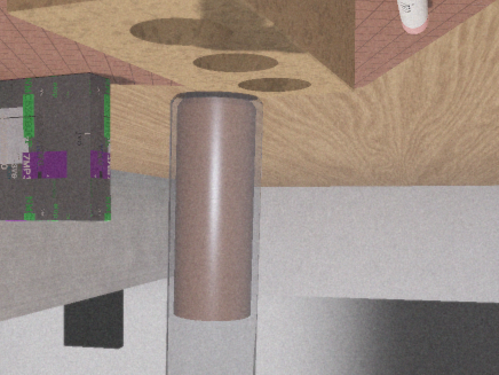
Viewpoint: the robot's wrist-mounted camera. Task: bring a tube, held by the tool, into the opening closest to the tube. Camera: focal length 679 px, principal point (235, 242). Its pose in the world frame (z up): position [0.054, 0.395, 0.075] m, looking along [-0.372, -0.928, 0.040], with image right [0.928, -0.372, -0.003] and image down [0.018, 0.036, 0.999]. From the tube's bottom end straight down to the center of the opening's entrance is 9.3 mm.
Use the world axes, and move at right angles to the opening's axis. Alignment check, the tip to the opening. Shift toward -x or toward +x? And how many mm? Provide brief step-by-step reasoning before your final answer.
Move to the right ≈ -5.7 mm, along [0.91, -0.42, 0.00]
Move further from the camera ≈ -4.1 mm, along [-0.42, -0.91, 0.00]
x: -5.7 × 0.91 + -4.1 × -0.42 = -3.5 mm
Answer: -x, 3.5 mm

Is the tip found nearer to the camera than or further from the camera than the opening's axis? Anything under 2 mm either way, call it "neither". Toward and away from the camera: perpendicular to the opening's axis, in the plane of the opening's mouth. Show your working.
Tip at (217, 97), opening at (181, 32)
Gap along the axis ≈ 9.3 mm
Pushed straight in, it lands at (217, 40)
Its miss has a component of 6.7 px further from the camera
Scale that way ≈ 1.63 px/mm
Offset = 6.7 / 1.63 = 4.1 mm
Answer: Further

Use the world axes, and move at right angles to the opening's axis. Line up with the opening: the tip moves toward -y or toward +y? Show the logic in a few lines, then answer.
Move to the right ≈ -5.7 mm, along [0.91, -0.42, 0.00]
Move further from the camera ≈ -4.1 mm, along [-0.42, -0.91, 0.00]
y: -5.7 × -0.42 + -4.1 × -0.91 = 6.1 mm
Answer: +y

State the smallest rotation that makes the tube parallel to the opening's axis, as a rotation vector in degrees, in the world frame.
[-2, 2, 0]

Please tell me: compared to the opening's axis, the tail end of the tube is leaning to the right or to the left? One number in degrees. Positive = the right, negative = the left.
-1

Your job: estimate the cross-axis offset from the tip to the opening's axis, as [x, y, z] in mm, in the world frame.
[-3.5, 6.1, 0.0]

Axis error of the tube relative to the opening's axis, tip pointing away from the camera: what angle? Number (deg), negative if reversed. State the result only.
-2

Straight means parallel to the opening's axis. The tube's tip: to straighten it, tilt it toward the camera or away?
Away, by 2°.

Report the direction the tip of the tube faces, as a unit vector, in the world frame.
[0.04, 0.03, -1.00]
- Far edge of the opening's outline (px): (182, 45)
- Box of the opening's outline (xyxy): [130, 17, 232, 45]
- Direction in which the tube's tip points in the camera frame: [0.03, -1.00, -0.08]
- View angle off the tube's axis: 83°
